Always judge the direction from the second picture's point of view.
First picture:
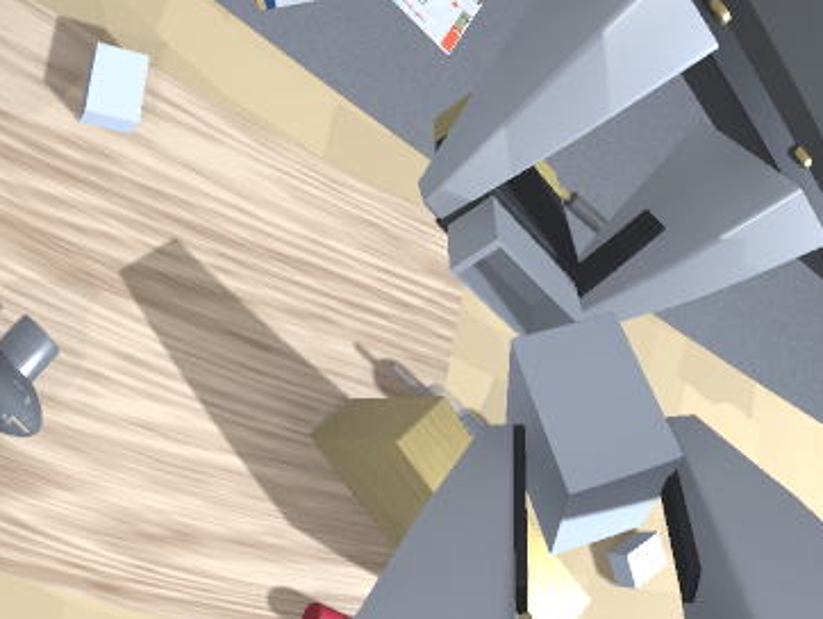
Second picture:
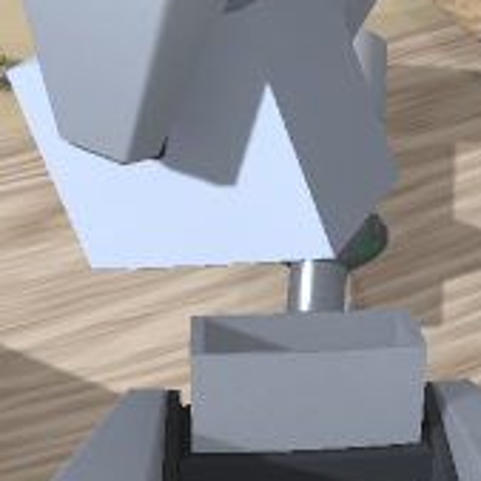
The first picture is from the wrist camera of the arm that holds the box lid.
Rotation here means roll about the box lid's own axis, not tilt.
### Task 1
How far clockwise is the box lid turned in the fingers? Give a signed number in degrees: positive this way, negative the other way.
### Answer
4

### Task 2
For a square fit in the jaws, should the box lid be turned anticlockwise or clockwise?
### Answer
Anticlockwise
